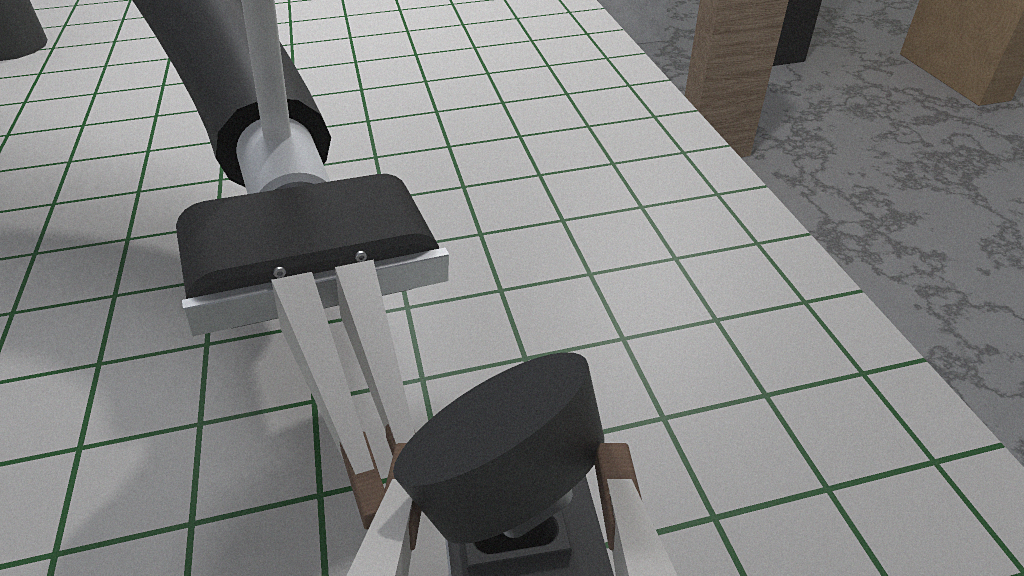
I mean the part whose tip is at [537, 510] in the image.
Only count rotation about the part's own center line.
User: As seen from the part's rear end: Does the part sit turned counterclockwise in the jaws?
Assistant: yes
